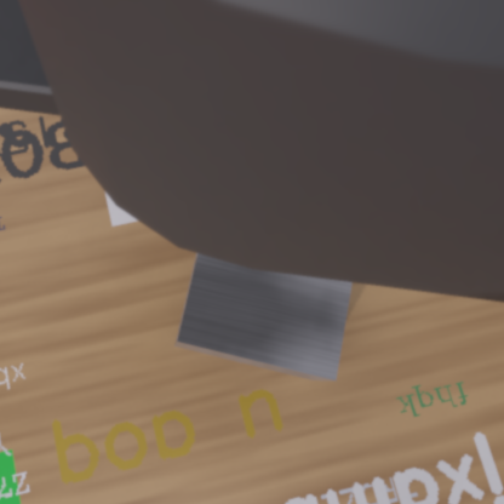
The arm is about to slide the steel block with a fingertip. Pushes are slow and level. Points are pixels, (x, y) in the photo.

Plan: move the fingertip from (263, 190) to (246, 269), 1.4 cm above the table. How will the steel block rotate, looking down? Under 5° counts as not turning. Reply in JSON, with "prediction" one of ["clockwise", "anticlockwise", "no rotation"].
{"prediction": "anticlockwise"}
